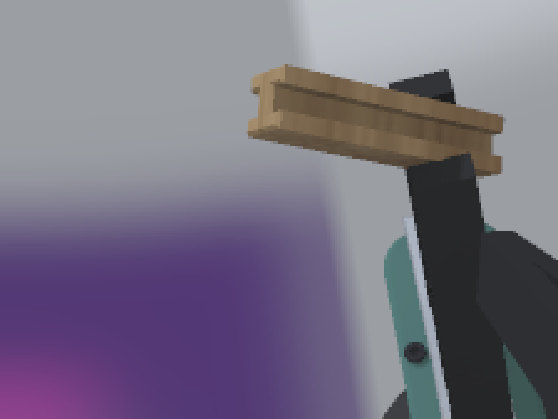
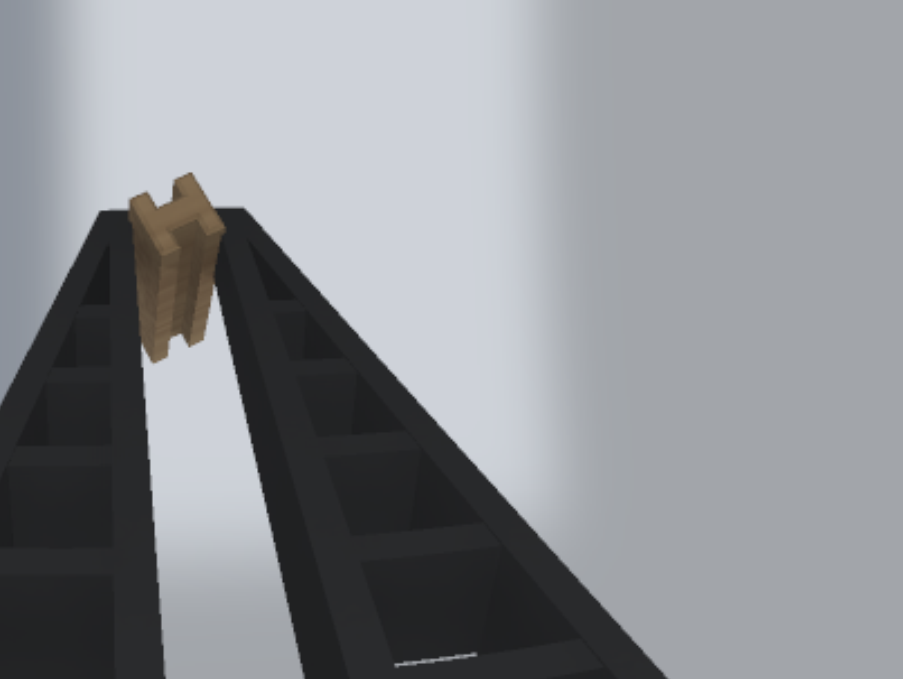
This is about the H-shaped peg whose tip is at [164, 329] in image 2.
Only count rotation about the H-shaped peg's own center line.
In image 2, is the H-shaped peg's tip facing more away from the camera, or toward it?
away
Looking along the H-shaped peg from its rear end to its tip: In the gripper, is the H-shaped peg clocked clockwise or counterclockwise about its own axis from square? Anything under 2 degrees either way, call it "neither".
counterclockwise
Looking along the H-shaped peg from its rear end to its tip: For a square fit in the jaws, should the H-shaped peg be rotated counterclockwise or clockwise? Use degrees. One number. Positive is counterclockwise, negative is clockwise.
-25.1
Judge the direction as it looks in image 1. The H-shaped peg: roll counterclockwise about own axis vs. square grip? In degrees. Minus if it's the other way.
-25.1
